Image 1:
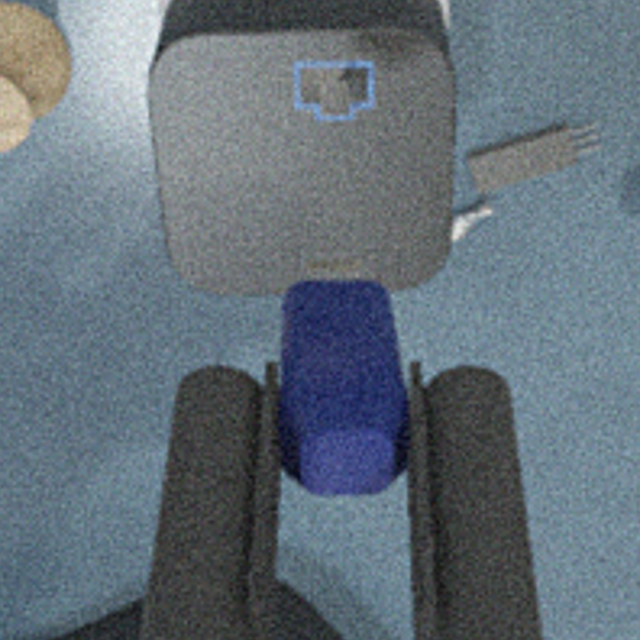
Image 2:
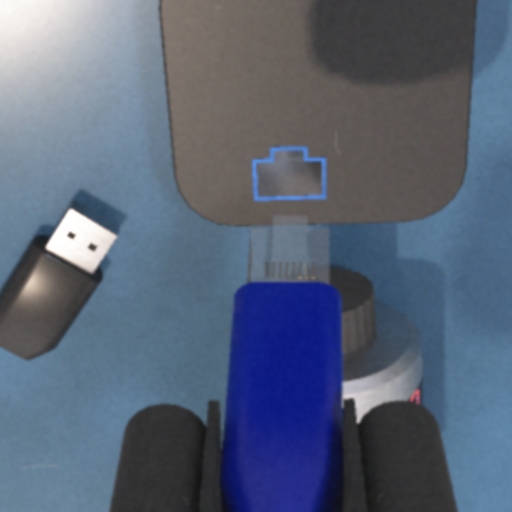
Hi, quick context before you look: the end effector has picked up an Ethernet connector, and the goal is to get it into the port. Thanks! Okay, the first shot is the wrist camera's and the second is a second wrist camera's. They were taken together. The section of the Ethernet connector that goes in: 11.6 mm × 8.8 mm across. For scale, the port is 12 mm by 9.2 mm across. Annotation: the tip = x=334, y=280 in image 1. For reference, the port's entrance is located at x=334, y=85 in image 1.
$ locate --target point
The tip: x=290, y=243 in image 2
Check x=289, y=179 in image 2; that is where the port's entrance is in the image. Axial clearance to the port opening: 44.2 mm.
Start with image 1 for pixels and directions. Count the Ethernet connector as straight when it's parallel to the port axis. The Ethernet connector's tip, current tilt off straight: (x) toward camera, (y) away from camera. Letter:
y

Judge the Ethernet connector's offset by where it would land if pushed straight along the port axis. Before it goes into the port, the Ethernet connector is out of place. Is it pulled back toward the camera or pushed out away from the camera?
Pushed out

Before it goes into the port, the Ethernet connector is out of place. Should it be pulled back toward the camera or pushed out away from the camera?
Pulled back

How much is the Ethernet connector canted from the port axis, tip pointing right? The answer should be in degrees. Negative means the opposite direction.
-1

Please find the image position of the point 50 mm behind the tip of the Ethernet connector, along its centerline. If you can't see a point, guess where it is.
x=345, y=442

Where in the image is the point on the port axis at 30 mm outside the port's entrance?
x=334, y=168

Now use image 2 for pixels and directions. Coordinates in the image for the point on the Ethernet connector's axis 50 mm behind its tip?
x=281, y=508

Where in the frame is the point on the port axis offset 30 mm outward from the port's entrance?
x=289, y=261

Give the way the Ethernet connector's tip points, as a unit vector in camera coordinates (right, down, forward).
[0.02, -0.74, 0.67]

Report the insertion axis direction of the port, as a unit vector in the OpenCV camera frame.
[0.00, -0.60, 0.80]

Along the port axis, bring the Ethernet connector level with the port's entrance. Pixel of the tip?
x=289, y=121

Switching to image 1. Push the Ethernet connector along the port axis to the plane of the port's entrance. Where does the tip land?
x=333, y=145

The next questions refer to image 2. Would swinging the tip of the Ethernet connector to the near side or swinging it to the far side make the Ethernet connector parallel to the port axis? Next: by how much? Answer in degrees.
Far side, 11°

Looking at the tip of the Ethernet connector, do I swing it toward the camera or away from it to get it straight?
Away
